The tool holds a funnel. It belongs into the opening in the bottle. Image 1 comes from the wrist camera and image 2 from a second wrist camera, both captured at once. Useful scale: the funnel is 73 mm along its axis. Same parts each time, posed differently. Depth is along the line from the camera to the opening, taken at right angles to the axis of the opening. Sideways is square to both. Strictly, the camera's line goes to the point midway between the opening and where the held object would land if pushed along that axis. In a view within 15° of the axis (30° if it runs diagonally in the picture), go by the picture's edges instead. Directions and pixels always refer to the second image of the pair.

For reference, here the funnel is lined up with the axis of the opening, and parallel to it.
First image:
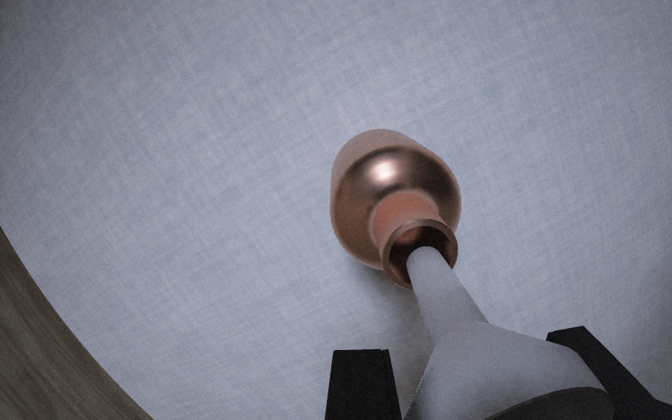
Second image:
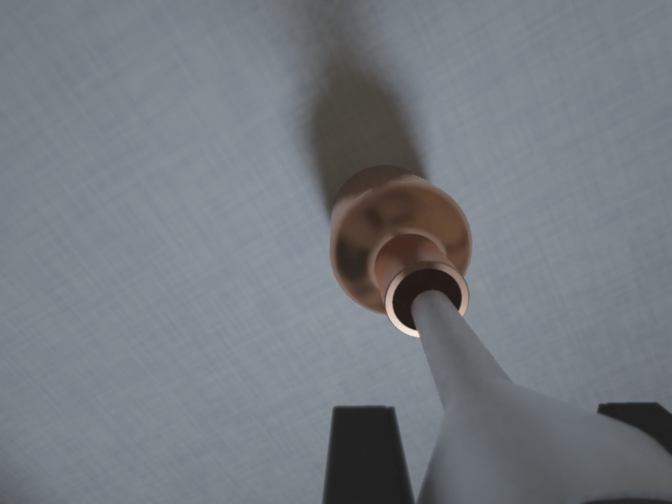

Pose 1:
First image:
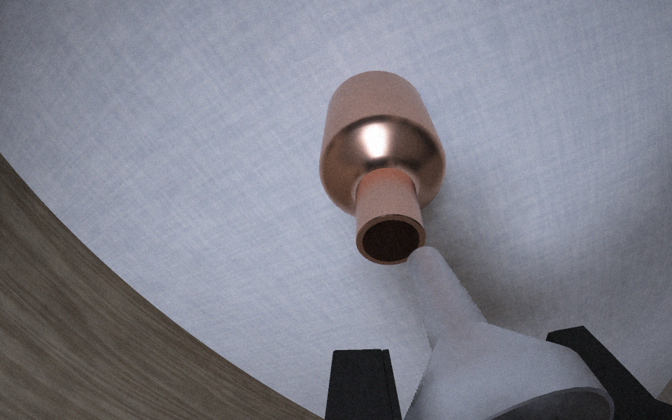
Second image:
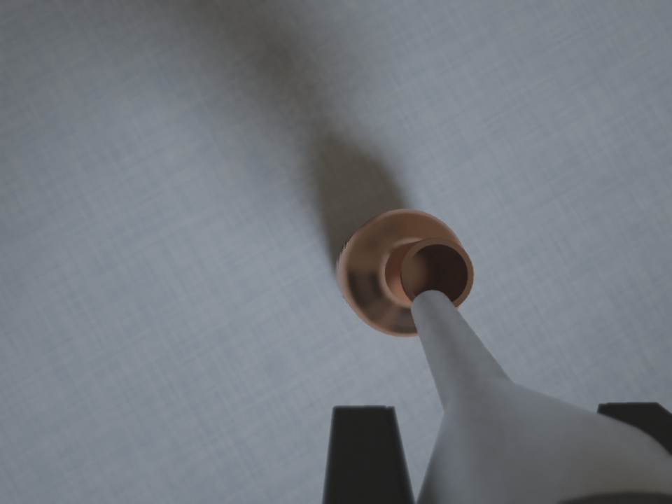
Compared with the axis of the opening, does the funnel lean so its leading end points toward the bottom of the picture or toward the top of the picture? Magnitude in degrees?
up, 20.7°
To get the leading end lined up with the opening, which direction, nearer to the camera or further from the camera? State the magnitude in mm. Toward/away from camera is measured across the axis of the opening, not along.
further, 6 mm
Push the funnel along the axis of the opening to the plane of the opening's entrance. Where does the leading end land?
(414, 302)

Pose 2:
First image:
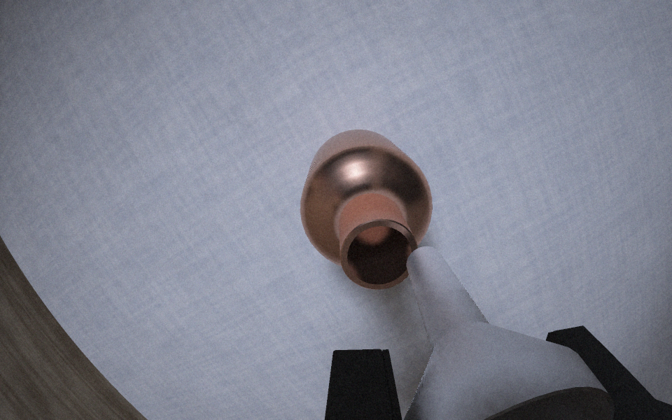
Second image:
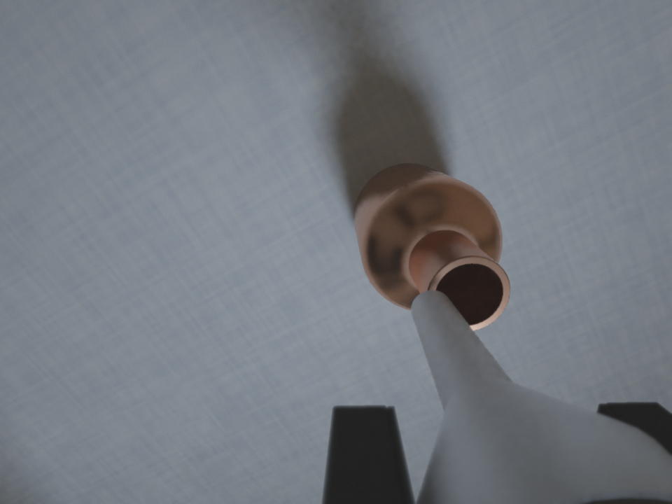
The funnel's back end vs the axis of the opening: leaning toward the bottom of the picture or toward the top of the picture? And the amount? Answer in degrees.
0.0°
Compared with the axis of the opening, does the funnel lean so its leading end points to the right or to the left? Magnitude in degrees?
0.0°
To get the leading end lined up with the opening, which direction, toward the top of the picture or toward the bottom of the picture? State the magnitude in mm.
up, 1 mm
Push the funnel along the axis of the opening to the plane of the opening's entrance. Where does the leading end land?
(425, 298)

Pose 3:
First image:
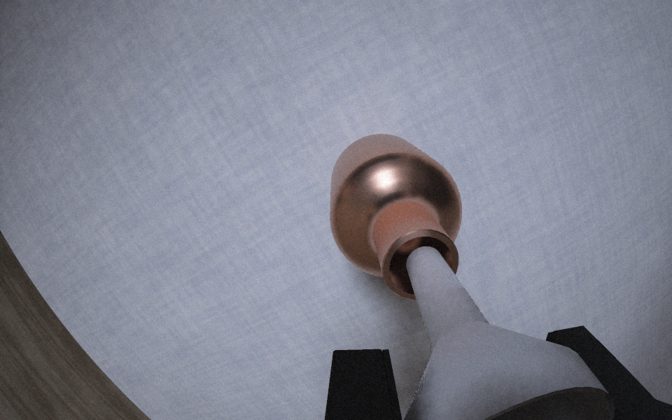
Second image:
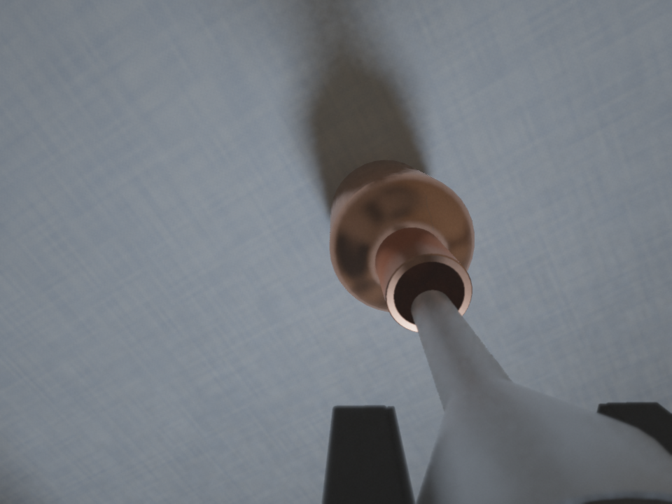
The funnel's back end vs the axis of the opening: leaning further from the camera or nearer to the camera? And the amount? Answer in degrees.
0.0°
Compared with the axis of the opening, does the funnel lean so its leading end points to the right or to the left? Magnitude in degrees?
right, 0.1°
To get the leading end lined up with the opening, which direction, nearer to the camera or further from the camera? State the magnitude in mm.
nearer, 2 mm
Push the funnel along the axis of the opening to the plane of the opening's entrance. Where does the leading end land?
(428, 303)

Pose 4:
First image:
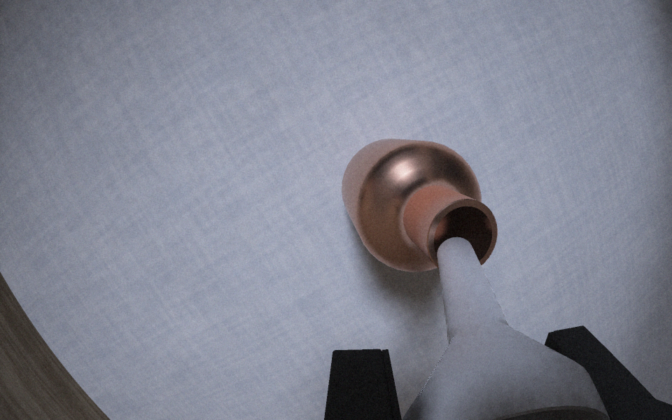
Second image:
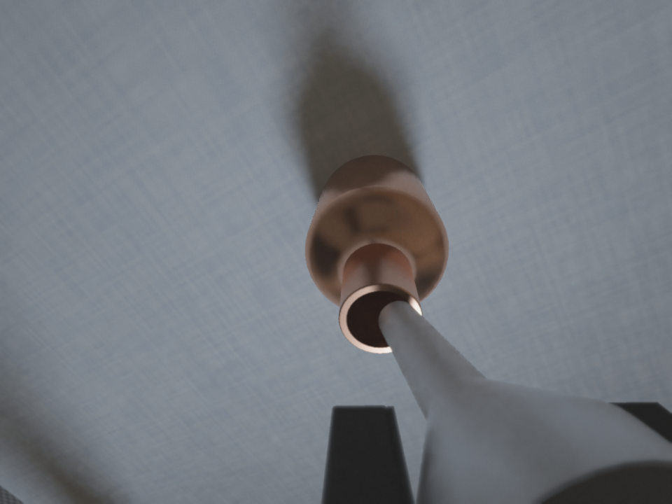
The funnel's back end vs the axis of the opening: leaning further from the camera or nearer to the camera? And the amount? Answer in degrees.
nearer, 8.9°
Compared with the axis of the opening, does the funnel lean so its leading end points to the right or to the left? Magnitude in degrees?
left, 13.6°
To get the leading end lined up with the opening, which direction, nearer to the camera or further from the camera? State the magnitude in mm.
further, 3 mm
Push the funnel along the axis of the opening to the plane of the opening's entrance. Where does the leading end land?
(396, 311)

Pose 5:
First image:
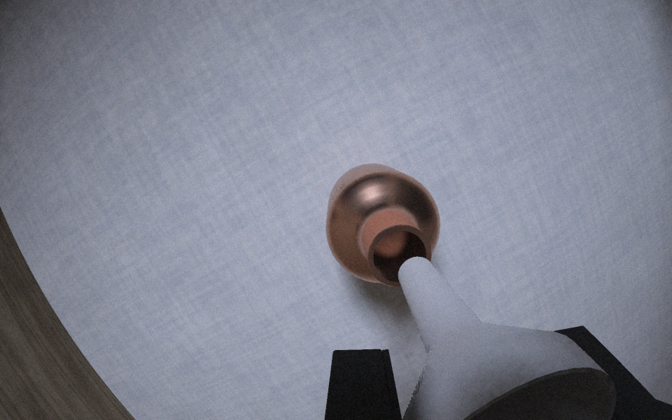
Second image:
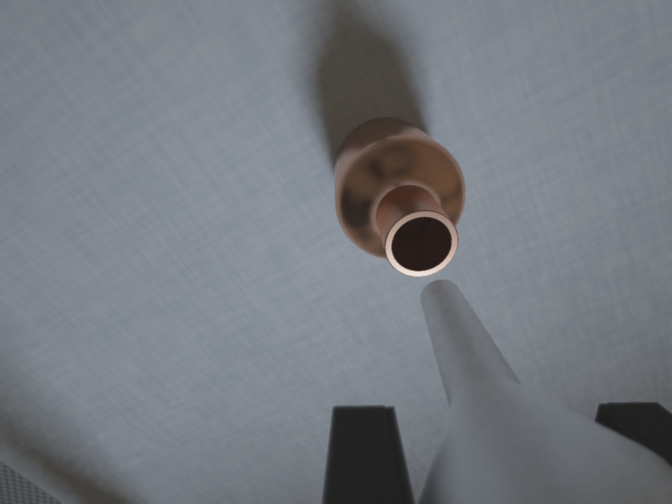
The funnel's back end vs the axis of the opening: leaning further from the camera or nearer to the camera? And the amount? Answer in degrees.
nearer, 3.9°
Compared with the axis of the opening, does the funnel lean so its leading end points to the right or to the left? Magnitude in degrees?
right, 0.4°
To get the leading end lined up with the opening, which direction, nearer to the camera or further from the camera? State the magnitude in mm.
nearer, 3 mm
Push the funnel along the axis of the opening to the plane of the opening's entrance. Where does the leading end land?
(420, 254)
